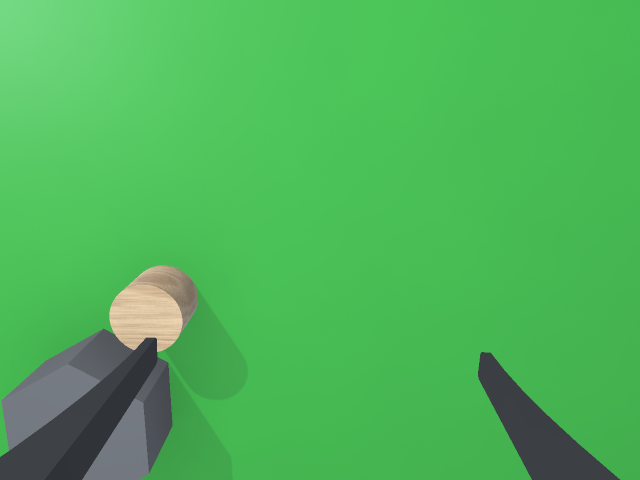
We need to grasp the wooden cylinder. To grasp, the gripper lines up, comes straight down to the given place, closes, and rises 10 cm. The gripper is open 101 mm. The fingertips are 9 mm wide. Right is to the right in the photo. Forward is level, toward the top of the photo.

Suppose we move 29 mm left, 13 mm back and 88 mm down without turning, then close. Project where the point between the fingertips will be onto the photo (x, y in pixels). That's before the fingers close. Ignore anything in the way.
(259, 298)

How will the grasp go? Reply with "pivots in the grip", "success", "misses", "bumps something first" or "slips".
bumps something first

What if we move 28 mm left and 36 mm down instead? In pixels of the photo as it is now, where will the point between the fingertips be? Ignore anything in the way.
(245, 312)

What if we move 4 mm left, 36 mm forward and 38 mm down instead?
(309, 218)

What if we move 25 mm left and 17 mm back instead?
(241, 403)

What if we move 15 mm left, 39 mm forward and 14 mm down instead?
(271, 224)
